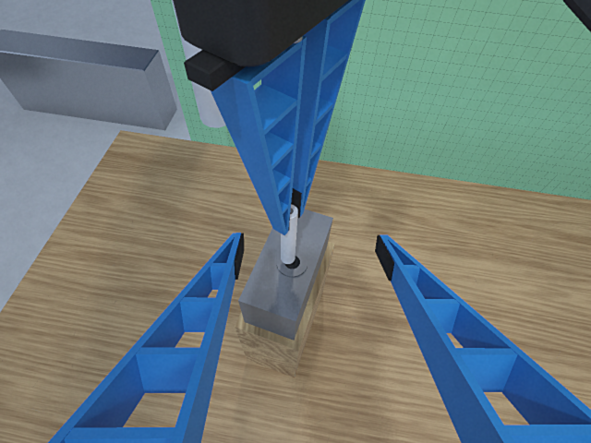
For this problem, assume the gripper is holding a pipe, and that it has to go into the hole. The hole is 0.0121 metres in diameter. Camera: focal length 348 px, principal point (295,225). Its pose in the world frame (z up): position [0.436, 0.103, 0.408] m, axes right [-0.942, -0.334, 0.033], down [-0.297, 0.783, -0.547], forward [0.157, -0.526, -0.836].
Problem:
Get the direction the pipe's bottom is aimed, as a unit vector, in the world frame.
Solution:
[0.00, 0.00, -1.00]

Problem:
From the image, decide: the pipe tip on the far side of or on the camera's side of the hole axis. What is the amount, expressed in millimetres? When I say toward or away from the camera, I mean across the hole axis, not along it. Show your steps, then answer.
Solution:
Bottom at (287,257), hole at (292,261)
Gap along the axis ≈ 8.2 mm
Pushed straight in, it lands at (287,262)
Its miss has a component of 1.0 px towards the camera
Scale that way ≈ 1.17 px/mm
Offset = 1.0 / 1.17 = 0.9 mm
Answer: camera's side, 0.9 mm

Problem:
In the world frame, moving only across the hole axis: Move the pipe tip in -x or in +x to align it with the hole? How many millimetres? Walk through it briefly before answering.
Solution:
Move right ≈ 3.4 mm, along [-0.95, -0.31, 0.00]
Move away from the camera ≈ 0.9 mm, along [0.31, -0.95, 0.00]
x: 3.4 × -0.95 + 0.9 × 0.31 = -3.0 mm
Answer: -x, 3.0 mm

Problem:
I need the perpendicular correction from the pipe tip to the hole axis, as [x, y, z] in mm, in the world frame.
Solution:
[-3.0, -1.9, 0.0]

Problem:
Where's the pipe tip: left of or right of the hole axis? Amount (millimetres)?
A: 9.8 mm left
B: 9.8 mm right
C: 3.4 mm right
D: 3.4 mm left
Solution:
D

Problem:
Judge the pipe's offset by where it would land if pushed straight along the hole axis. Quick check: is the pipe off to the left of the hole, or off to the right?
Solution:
It's off to the left.

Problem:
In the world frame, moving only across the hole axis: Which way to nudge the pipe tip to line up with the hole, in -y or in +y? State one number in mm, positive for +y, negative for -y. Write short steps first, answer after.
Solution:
Move right ≈ 3.4 mm, along [-0.95, -0.31, 0.00]
Move away from the camera ≈ 0.9 mm, along [0.31, -0.95, 0.00]
y: 3.4 × -0.31 + 0.9 × -0.95 = -1.9 mm
Answer: -1.9

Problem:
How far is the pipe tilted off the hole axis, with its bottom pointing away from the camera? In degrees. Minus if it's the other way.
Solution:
0

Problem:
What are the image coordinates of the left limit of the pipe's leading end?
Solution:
(280,257)

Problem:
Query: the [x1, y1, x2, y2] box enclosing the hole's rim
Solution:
[284, 254, 300, 269]

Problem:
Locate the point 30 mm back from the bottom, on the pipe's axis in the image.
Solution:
(288,236)

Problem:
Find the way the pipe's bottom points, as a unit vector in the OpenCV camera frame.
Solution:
[-0.03, 0.55, 0.84]
